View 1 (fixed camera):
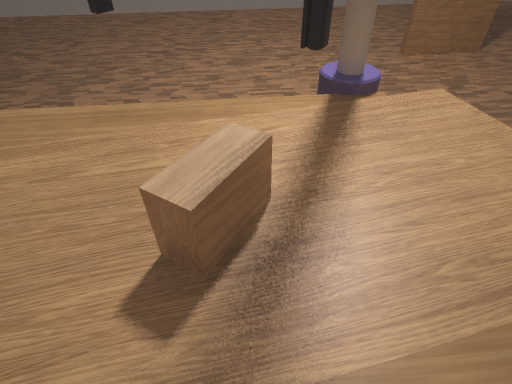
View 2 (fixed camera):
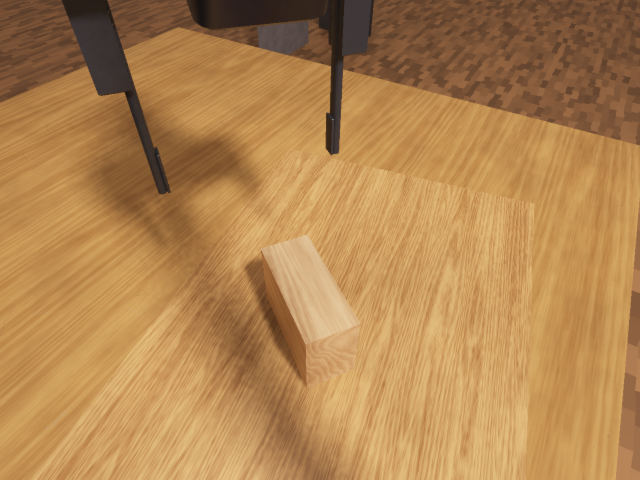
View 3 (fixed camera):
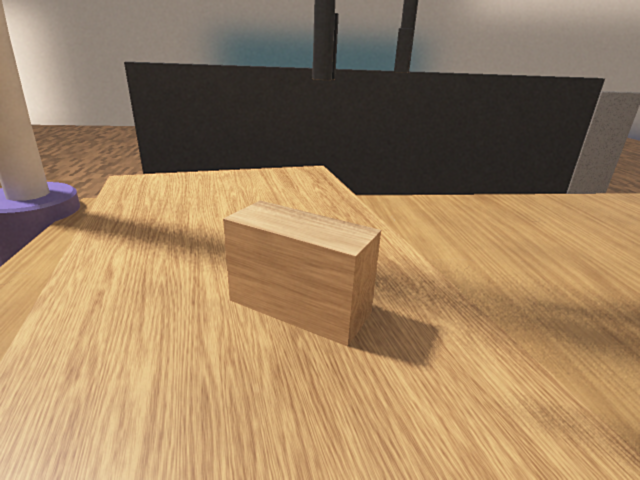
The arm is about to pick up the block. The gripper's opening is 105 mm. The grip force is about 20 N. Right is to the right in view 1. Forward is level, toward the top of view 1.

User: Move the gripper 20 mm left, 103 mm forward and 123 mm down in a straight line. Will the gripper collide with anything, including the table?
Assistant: Yes
